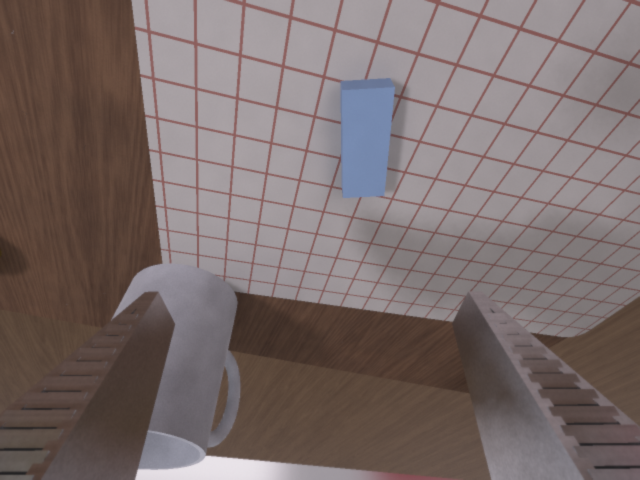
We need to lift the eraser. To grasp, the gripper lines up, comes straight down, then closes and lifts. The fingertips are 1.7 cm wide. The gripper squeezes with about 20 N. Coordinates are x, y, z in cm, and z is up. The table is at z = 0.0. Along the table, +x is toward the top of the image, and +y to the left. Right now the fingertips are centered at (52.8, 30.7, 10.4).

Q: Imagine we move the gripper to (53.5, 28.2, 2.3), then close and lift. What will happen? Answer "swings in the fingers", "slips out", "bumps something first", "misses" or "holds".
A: misses

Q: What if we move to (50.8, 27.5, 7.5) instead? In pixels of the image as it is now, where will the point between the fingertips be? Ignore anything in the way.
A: (388, 278)

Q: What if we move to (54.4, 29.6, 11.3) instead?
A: (353, 300)

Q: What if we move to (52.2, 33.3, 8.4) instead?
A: (246, 275)

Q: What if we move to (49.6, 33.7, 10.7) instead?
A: (236, 365)

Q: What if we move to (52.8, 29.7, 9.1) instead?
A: (341, 278)

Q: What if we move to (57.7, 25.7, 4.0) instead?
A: (451, 81)

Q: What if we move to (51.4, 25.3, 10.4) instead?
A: (468, 330)

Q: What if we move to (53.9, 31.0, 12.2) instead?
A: (300, 343)
